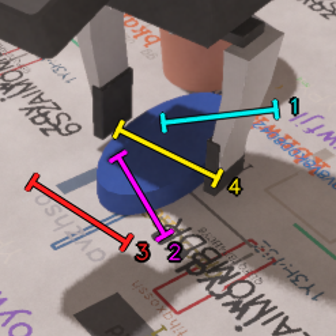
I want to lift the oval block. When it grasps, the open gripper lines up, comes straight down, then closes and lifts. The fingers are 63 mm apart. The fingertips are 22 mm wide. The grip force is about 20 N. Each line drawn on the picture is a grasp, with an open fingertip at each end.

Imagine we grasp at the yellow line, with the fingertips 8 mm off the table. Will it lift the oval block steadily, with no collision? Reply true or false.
true
